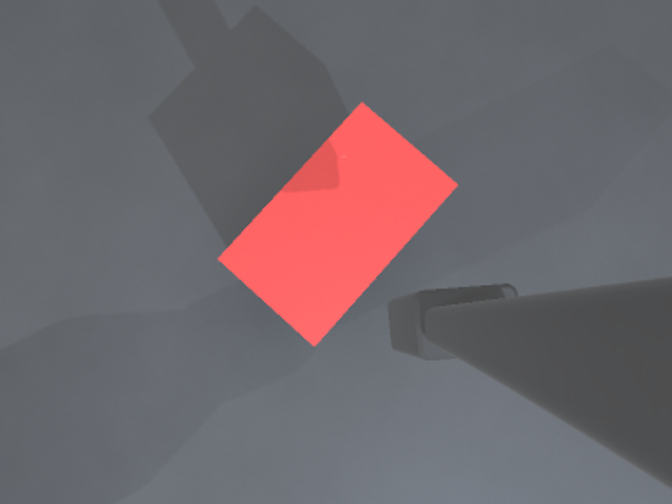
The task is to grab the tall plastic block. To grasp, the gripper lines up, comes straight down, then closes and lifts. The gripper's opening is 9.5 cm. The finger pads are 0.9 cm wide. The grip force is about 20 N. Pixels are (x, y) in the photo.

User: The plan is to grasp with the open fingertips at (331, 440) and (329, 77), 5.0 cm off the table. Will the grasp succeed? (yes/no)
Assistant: yes
